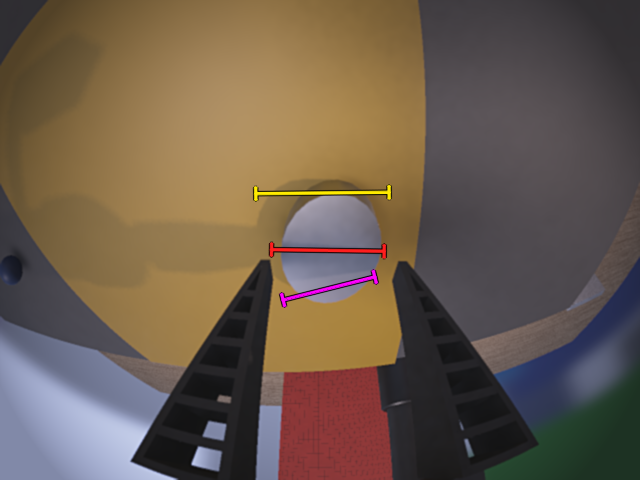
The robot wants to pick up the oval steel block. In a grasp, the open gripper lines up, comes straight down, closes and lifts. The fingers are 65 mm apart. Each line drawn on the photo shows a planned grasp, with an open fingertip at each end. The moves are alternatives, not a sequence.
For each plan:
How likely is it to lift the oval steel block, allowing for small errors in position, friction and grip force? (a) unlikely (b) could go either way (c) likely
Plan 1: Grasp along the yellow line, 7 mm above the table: a
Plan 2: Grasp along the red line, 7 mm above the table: c
